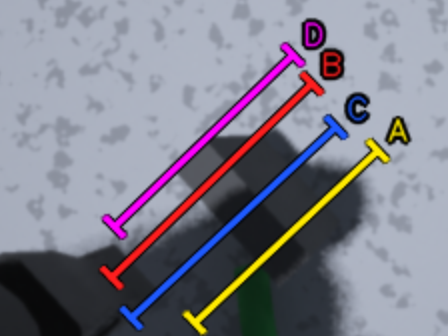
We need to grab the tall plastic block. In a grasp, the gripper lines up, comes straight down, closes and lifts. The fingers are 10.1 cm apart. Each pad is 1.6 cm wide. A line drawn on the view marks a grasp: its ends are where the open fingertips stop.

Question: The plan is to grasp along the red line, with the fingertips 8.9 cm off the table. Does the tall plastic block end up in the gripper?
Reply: No.
